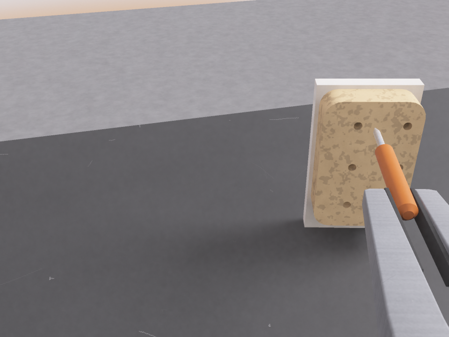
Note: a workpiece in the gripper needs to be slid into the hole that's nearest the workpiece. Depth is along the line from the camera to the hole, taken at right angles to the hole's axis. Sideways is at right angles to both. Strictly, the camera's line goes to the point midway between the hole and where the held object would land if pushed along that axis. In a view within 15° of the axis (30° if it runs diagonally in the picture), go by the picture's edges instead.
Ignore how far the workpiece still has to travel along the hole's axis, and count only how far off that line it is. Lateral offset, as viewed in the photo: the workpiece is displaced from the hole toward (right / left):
Right

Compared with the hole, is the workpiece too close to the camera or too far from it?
Too close

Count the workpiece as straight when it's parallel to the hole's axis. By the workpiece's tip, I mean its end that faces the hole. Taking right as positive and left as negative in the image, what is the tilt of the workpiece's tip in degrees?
2.1°
